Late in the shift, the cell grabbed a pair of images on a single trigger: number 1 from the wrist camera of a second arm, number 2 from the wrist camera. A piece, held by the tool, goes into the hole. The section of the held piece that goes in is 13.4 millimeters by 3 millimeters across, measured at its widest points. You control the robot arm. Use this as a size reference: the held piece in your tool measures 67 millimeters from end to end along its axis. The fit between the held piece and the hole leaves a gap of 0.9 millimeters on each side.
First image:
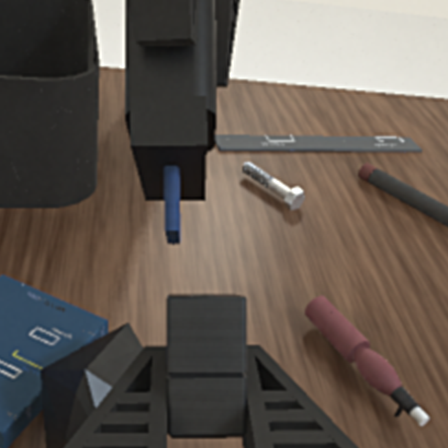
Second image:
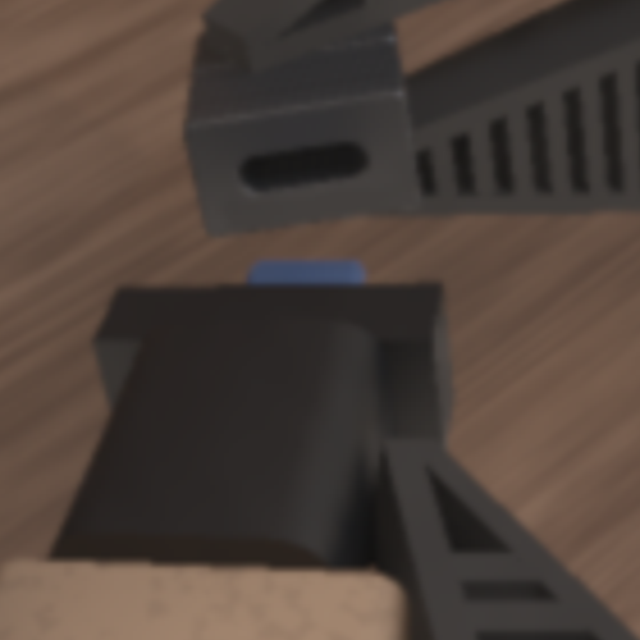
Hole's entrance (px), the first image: (203, 295)
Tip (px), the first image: (172, 237)
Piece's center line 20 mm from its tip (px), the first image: (172, 148)
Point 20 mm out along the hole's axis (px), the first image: (203, 200)
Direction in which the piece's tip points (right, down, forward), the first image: [0.01, 0.99, -0.16]
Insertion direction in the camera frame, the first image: [0.00, 1.00, 0.02]
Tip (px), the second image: (307, 270)
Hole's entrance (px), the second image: (302, 168)
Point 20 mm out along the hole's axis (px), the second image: (302, 257)
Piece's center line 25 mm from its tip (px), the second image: (264, 408)
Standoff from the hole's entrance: 1.2 cm
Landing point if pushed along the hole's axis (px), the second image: (307, 216)
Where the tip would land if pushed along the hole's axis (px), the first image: (173, 295)

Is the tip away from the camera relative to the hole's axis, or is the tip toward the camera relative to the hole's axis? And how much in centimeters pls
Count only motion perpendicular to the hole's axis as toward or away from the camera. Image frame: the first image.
0.0 cm

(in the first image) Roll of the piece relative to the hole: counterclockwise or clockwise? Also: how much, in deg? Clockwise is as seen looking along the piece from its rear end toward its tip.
2° clockwise

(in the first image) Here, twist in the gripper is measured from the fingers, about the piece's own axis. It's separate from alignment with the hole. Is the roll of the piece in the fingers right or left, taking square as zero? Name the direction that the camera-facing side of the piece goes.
Right

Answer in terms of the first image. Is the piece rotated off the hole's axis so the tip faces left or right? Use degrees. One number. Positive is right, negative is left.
0

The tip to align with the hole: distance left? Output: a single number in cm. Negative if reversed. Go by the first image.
-0.7

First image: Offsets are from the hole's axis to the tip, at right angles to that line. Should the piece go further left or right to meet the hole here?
right

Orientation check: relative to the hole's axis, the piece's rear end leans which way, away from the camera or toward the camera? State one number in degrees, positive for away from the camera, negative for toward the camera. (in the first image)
10

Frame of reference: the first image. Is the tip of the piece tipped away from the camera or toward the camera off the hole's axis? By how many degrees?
10° toward

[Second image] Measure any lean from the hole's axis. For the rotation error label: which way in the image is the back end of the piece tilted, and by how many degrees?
Left, 10°

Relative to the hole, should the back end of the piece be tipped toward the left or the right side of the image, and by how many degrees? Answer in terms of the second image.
Toward the right side, 10 degrees

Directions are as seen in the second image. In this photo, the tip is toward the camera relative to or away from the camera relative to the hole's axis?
Away

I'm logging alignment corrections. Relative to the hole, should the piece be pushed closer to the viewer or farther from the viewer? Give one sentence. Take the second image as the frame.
It should be pushed closer to the viewer.
